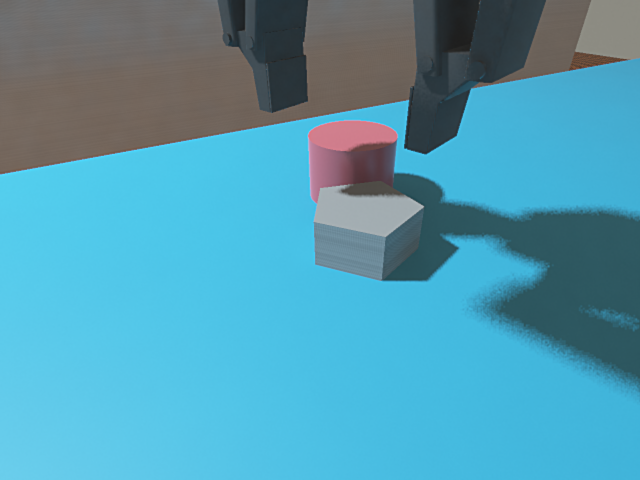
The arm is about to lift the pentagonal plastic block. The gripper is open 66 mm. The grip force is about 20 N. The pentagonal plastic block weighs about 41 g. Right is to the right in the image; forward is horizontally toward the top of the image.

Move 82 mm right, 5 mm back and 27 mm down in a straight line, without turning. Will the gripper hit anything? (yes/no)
no
